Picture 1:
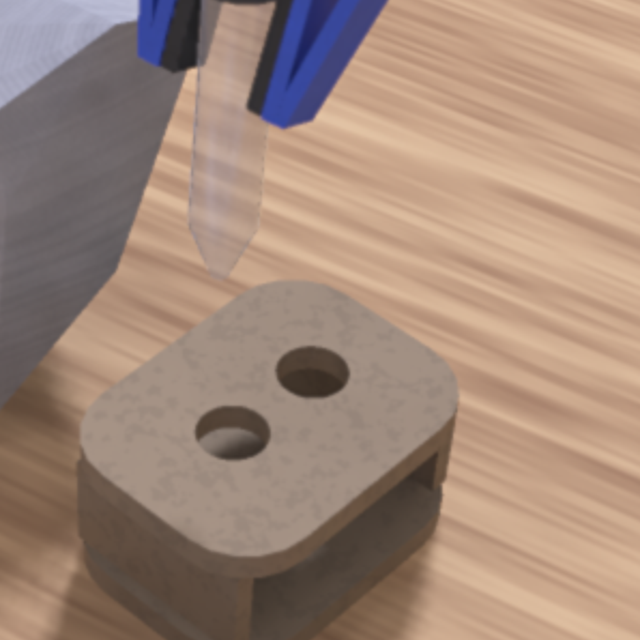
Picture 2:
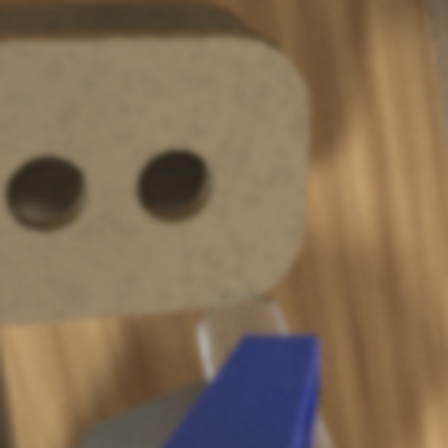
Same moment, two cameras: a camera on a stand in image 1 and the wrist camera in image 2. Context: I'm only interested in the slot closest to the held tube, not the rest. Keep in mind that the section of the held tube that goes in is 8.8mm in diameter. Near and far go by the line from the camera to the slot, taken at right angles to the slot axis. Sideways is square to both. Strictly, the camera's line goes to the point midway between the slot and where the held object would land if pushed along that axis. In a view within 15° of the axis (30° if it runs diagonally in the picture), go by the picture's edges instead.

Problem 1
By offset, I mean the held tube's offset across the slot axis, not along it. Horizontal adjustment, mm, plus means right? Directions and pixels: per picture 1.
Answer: 3 mm
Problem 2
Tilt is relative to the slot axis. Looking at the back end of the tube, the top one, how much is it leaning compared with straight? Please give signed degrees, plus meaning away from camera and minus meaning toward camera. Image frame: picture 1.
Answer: +7°
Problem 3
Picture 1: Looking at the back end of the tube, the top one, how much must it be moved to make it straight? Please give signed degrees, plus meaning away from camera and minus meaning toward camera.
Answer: -7°
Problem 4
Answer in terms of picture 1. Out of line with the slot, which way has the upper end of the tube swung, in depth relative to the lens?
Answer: Away from the lens
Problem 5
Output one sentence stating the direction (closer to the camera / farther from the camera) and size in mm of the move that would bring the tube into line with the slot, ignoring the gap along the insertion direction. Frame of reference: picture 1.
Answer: Move it 2 mm closer to the camera.
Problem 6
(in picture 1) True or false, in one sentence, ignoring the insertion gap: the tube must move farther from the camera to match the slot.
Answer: False, it must not move farther from the camera.
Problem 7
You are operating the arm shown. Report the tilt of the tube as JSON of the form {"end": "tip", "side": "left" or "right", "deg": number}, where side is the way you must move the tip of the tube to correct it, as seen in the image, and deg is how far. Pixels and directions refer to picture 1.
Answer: {"end": "tip", "side": "right", "deg": 2}
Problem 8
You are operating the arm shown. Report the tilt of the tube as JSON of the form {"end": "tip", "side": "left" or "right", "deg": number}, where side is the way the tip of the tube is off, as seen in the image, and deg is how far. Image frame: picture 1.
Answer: {"end": "tip", "side": "left", "deg": 2}
